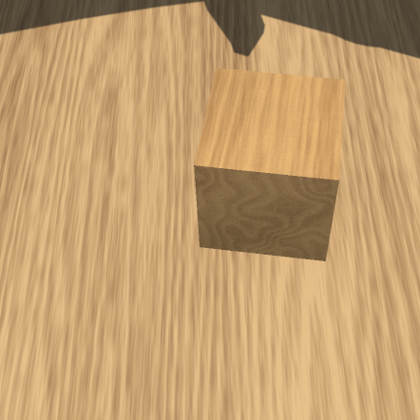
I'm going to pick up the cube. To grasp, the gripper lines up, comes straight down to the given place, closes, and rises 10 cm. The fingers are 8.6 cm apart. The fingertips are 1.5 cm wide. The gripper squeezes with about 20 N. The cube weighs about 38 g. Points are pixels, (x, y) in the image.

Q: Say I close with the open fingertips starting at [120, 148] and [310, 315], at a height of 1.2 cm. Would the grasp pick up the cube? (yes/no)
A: no
